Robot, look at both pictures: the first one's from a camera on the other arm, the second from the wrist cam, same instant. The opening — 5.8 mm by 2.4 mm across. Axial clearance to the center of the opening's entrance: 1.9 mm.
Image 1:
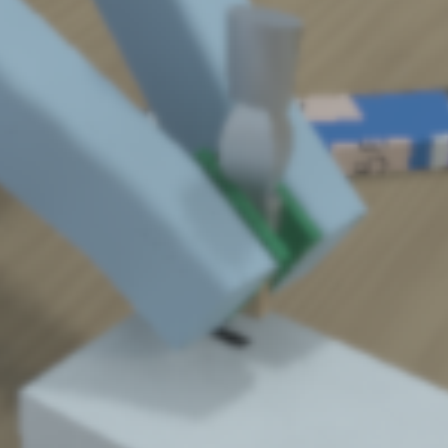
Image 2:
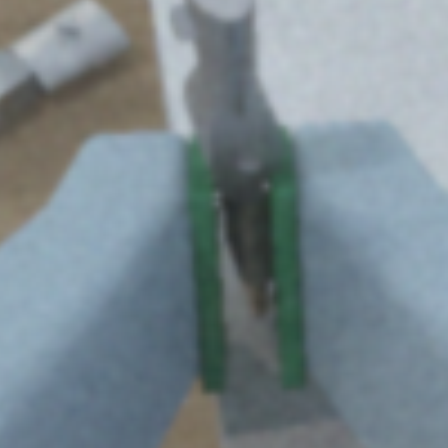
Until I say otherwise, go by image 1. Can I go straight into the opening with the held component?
No. Swing the held component's back end 2.4° toward the viewer, pivoting on its leading end. Turn it 8.7° clockwise, as seen from its back end. Shift the held component 2.2 mm to the left and 2.9 mm toward the viewer. Then slide it straight in.
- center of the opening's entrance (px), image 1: (228, 336)
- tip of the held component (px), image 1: (247, 312)
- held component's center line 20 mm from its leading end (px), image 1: (255, 172)
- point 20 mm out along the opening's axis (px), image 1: (237, 200)
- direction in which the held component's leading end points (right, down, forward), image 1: [-0.03, 0.87, 0.49]
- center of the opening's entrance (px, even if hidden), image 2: (297, 303)
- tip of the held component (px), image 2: (255, 295)
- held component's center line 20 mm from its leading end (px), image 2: (237, 151)
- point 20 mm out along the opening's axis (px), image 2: (290, 154)
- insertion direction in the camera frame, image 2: [0.05, 0.65, 0.76]
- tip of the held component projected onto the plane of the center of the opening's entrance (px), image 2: (256, 308)
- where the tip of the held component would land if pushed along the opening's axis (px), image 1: (246, 324)
